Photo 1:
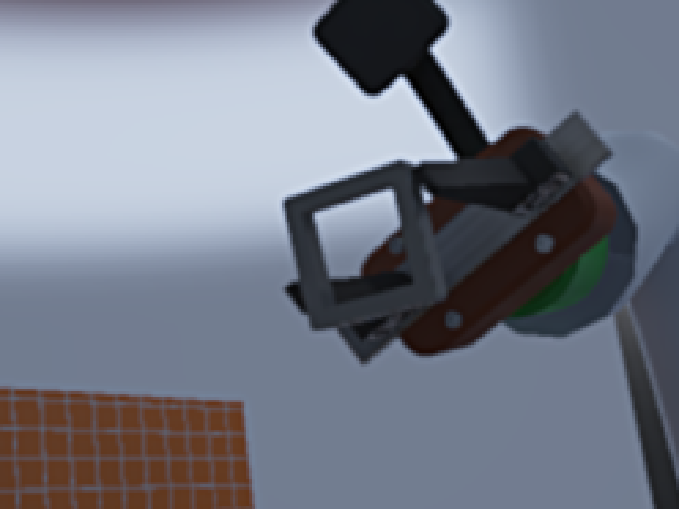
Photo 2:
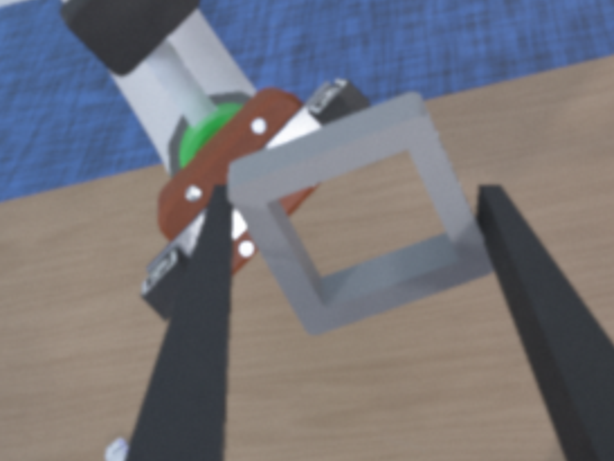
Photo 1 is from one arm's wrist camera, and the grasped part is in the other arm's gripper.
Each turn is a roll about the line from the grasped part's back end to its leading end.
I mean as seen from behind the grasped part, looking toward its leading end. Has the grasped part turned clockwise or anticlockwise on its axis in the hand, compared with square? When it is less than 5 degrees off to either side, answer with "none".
Anticlockwise
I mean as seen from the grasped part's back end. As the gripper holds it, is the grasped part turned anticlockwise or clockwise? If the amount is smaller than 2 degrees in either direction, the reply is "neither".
Anticlockwise
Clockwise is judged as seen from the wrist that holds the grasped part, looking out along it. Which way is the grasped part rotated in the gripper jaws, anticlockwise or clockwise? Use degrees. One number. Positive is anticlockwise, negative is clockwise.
25
